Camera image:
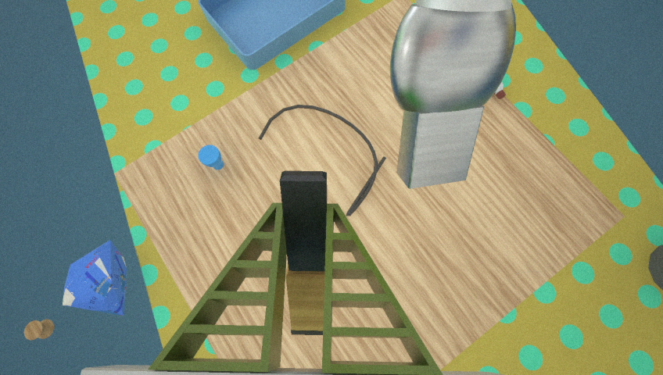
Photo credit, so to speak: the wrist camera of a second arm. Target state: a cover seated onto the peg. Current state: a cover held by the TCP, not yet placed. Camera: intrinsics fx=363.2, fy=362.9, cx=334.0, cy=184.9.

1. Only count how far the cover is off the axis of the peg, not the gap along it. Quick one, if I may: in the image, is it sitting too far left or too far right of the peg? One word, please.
right
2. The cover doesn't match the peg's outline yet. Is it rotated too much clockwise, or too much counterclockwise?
It's rotated too much counterclockwise.
